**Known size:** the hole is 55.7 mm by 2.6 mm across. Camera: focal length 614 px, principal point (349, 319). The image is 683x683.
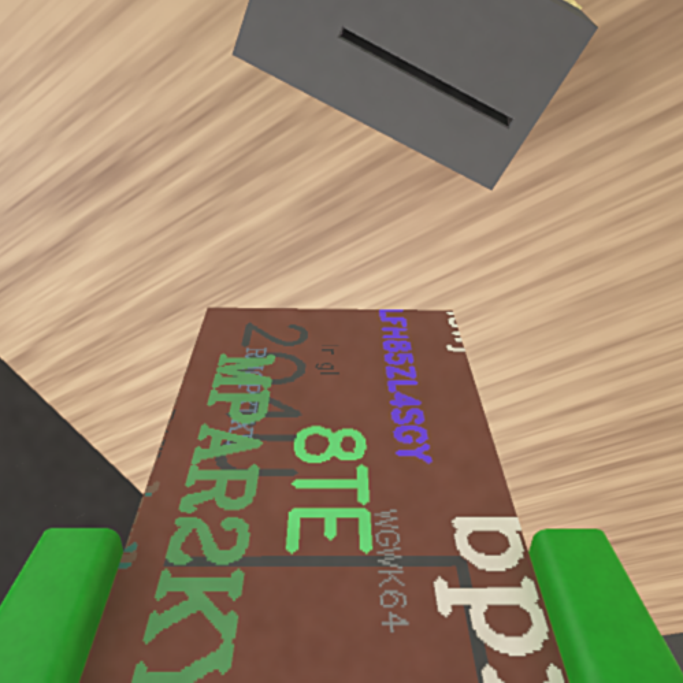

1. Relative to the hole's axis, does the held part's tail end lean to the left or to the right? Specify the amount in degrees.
10° right

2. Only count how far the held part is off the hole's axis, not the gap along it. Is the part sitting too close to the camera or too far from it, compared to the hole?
Too far

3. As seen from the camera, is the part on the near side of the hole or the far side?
far

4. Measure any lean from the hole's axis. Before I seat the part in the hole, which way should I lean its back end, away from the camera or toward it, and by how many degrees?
Away from the camera, by 5 degrees.

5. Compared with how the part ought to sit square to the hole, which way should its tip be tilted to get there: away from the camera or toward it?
Toward it

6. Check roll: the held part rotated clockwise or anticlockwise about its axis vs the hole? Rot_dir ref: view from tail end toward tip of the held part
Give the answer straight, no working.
anticlockwise

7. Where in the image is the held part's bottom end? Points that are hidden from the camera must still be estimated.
(330, 309)

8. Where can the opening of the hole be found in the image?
(427, 78)

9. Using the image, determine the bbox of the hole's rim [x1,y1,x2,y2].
[339, 27, 513, 127]

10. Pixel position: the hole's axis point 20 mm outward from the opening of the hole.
(422, 95)

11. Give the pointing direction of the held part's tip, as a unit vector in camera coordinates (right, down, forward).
[-0.02, -0.53, 0.85]

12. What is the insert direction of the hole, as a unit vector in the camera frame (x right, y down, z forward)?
[0.17, -0.55, 0.82]

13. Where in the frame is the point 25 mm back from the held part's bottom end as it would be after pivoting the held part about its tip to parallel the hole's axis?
(304, 381)

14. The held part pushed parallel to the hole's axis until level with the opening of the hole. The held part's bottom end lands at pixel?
(377, 183)
